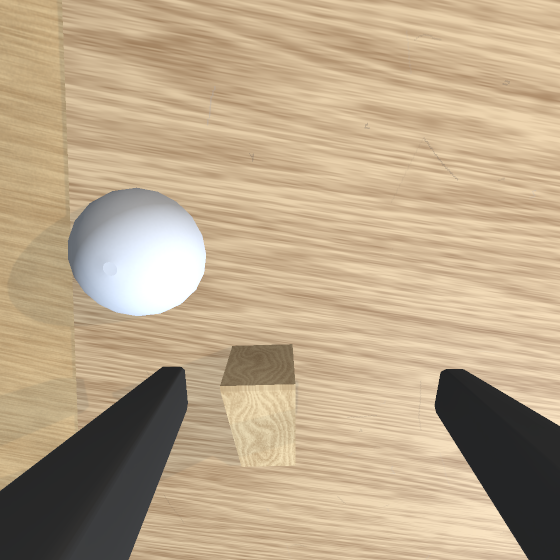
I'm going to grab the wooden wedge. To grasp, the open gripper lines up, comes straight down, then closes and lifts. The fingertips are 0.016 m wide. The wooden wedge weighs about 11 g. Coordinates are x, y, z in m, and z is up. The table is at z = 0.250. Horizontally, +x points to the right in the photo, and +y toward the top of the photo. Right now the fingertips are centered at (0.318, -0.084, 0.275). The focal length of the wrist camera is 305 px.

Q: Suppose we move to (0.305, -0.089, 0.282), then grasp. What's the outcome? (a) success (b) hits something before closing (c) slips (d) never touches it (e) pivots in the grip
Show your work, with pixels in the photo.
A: Open fingertips: (136, 416) and (403, 418)
Their height above the table: 0.032 m
Way in: clear.
Between the pads: nothing. They close 0.007 m short of it.
Answer: d

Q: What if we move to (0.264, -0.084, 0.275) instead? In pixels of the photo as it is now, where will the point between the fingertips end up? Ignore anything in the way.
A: (136, 387)

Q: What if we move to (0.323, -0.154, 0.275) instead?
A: (320, 547)
